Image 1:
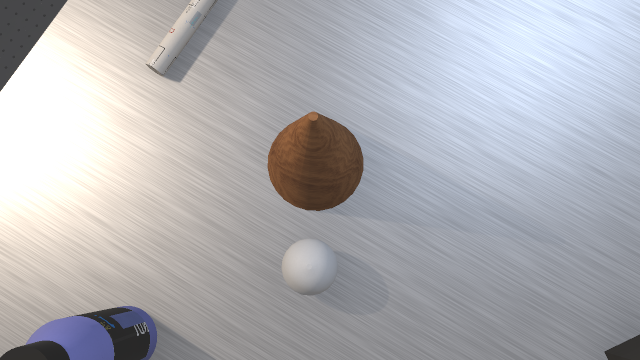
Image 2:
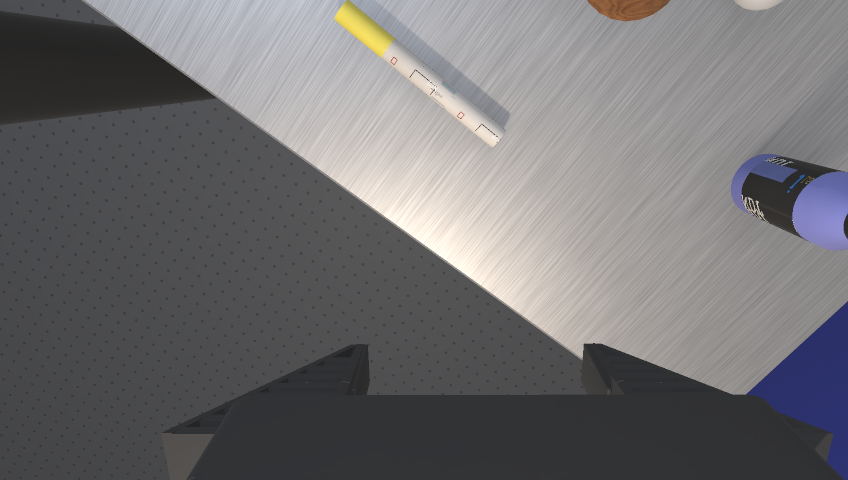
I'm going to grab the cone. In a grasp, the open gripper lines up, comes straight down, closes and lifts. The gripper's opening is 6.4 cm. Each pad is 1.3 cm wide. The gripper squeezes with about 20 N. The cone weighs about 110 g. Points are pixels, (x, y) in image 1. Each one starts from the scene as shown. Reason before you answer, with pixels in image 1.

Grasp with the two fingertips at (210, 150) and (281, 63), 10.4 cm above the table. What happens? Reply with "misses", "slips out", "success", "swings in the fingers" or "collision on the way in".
Way in: clear.
Between the pads: nothing. They close 2.4 cm to the side of it.
Answer: misses

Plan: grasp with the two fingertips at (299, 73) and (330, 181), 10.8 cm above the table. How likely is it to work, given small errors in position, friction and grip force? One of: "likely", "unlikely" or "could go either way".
Way in: clear.
The fingers overlap it by 1.1 cm from their tips.
Width at the pads: 1.1 cm
Once gripped, the pads press on it about 15° from head-on.
Weight: about 110 g
Center of mass: (315, 153), 0.0 cm horizontally from the middle of where it's gripped
The pads can hold that.
Answer: likely

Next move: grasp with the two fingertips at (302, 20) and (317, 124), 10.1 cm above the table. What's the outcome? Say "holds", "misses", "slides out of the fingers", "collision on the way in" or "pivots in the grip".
Way in: a finger hits the cone at (308, 116).
Answer: collision on the way in

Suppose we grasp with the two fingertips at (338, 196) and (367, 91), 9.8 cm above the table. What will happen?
Way in: clear.
Between the pads: nothing. They close 0.9 cm to the side of it.
Answer: The fingers miss it, and close on air.
